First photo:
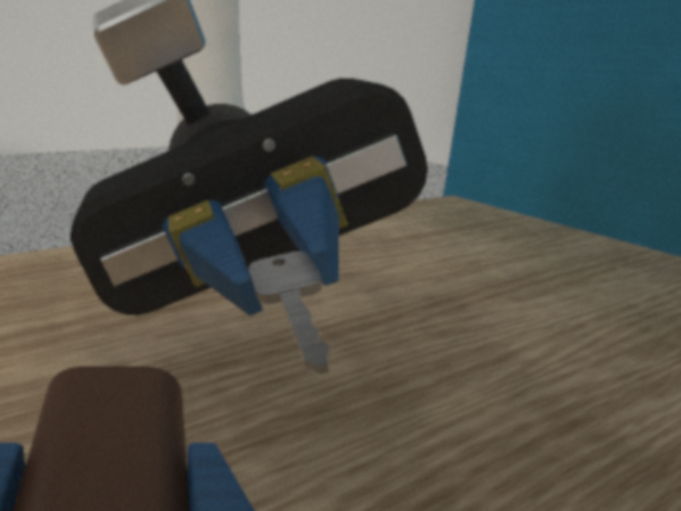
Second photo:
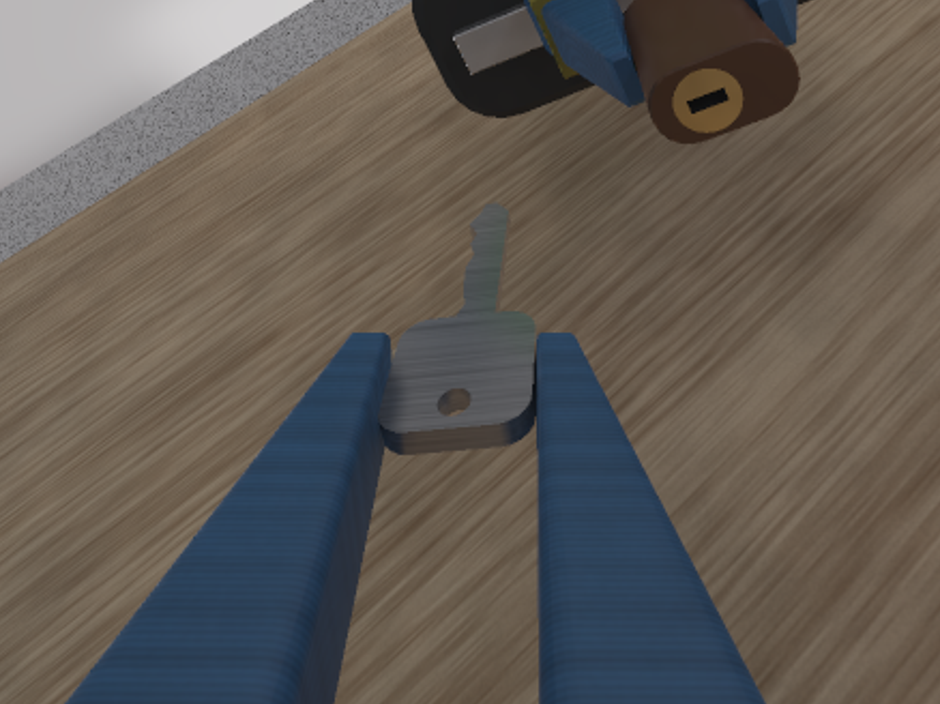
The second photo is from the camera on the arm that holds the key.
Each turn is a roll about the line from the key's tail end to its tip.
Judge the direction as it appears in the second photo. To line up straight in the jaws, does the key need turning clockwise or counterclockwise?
Clockwise

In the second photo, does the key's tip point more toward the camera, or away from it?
Away
